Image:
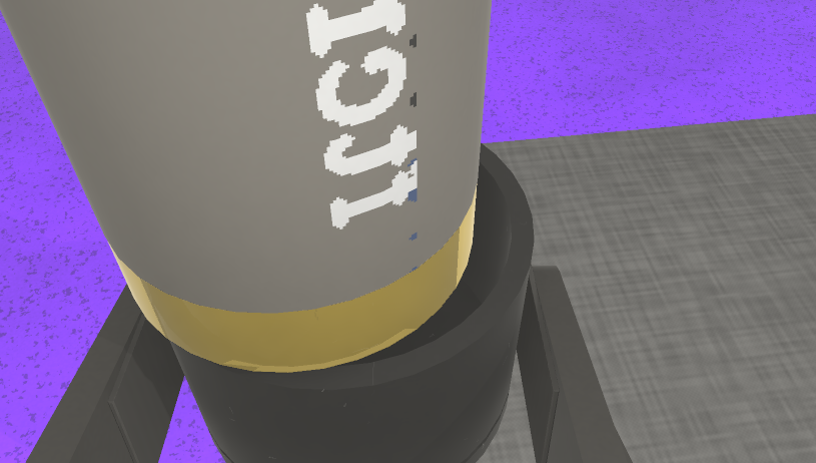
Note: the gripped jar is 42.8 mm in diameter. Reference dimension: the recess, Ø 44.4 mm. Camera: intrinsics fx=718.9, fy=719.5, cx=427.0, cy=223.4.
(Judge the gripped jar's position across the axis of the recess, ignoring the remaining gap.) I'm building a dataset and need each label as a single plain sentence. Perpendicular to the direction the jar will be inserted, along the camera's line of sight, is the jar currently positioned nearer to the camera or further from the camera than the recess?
It is positioned nearer to the camera.

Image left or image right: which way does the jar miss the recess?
Image left

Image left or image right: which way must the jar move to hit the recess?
Image right

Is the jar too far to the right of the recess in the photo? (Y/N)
N
